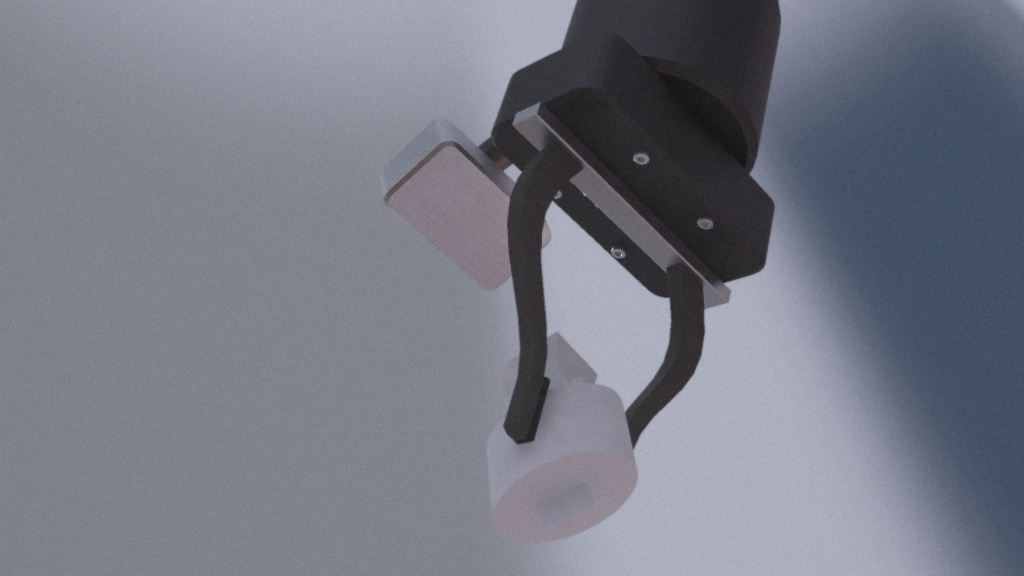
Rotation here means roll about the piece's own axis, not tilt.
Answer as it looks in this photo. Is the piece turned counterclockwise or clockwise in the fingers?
Clockwise

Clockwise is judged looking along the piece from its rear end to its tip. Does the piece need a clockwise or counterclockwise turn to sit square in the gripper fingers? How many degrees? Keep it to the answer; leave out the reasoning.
Clockwise, 5°

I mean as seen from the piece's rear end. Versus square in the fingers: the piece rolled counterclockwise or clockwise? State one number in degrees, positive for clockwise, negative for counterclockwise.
-5
